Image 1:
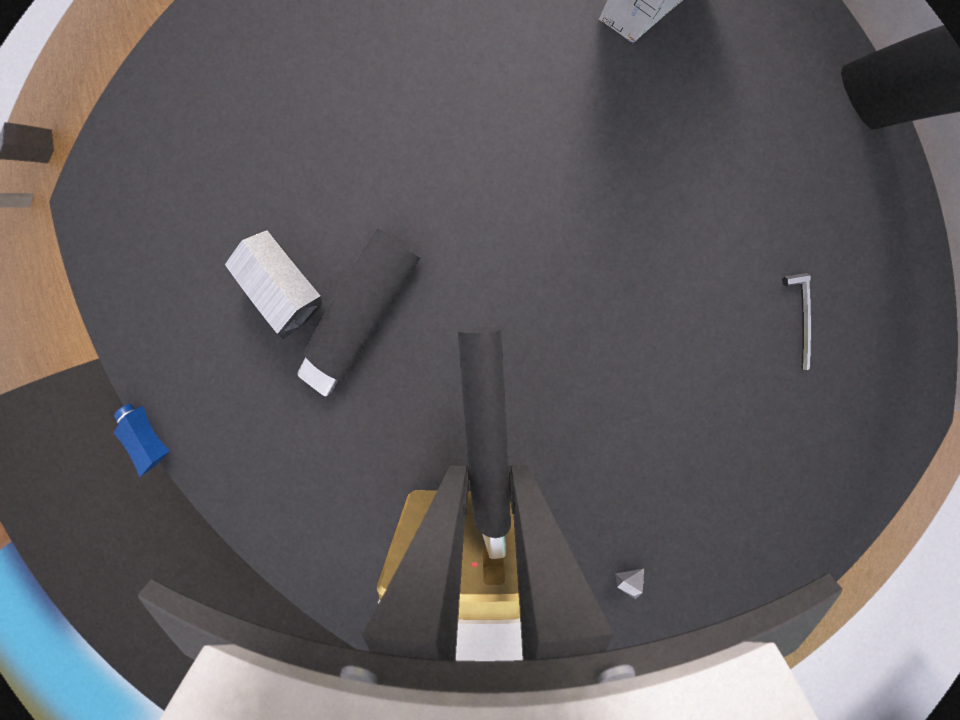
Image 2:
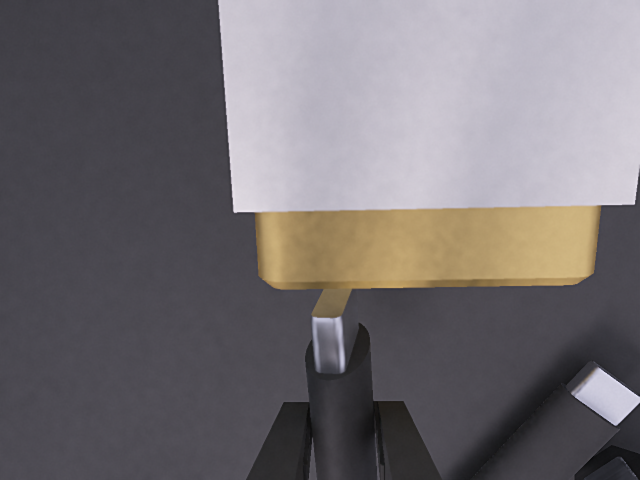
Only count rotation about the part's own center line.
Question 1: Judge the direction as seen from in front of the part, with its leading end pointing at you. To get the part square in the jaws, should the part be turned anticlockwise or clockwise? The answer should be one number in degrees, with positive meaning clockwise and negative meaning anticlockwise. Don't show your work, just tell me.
-11
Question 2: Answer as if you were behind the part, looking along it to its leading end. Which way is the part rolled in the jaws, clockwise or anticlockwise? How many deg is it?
11° anticlockwise
